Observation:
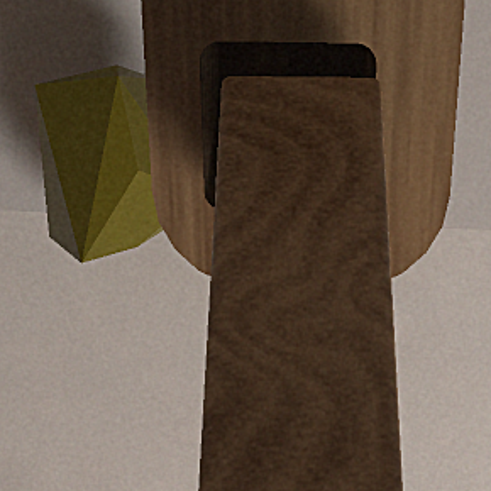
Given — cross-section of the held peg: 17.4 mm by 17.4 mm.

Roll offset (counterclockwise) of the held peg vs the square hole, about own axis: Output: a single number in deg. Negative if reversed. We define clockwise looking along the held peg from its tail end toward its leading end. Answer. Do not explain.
0
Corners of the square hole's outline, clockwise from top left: [198, 40], [377, 43], [370, 213], [204, 210]
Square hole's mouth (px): [287, 130]
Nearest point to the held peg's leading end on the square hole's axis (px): [287, 141]
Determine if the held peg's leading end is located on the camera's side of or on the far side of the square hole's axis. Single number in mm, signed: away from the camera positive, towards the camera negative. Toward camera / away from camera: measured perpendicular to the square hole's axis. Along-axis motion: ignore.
0.0
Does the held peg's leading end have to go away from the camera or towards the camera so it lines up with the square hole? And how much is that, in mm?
0.0 mm
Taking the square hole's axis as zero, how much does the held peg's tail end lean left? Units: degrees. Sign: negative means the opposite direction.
-1
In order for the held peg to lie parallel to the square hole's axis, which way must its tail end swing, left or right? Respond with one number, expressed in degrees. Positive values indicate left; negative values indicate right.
1
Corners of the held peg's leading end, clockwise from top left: [225, 77], [377, 78], [370, 202], [230, 201]
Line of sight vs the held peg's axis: 36 degrees
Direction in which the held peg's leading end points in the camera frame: [0.00, -0.80, 0.59]
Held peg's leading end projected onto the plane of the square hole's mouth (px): [301, 130]
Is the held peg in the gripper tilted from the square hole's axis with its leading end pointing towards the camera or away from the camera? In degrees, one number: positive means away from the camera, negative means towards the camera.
-15
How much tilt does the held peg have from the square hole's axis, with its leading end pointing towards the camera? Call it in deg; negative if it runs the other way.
15
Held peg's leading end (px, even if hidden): [300, 142]
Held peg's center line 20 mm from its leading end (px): [300, 260]
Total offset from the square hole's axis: 1.5 mm
